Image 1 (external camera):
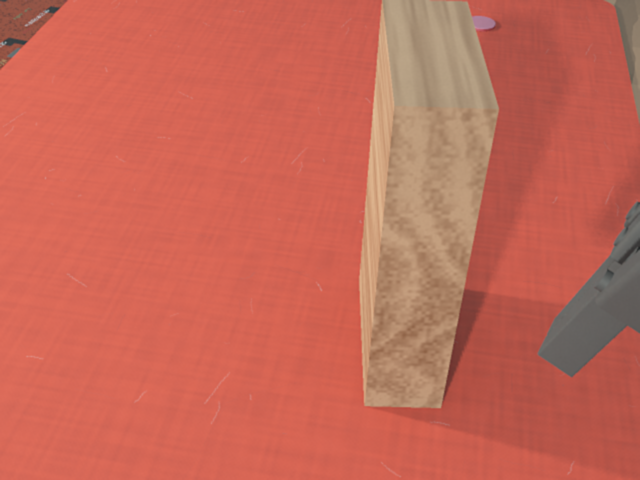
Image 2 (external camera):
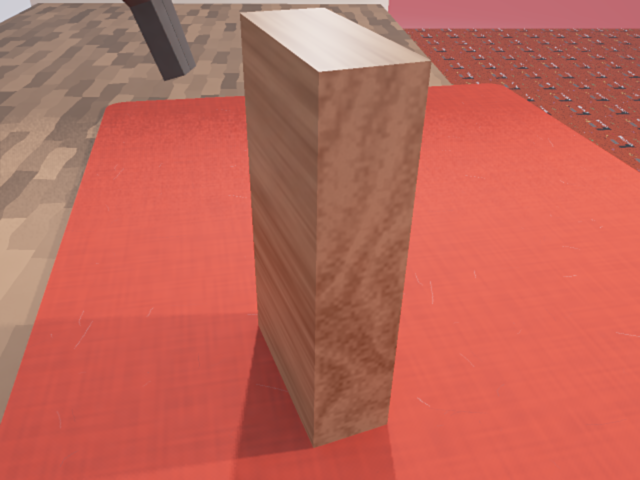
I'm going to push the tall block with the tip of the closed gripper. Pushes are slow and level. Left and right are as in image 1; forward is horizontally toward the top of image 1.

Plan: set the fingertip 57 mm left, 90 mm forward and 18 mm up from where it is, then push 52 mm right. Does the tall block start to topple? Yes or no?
Yes
